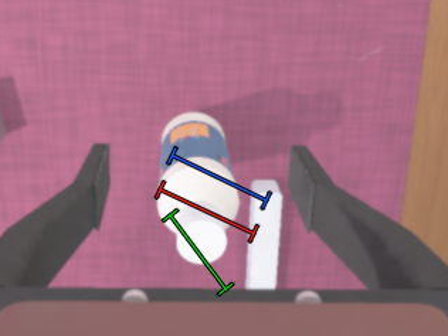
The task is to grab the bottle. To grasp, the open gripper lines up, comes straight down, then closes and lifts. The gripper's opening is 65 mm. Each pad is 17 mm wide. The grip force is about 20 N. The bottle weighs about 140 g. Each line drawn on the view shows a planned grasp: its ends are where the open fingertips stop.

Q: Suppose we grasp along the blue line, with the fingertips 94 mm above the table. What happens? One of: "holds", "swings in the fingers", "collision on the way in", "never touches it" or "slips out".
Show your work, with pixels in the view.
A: Open fingertips: (172, 155) and (266, 200)
Way in: clear.
Between the pads: nothing. They close 4 mm to the side of it.
Answer: never touches it
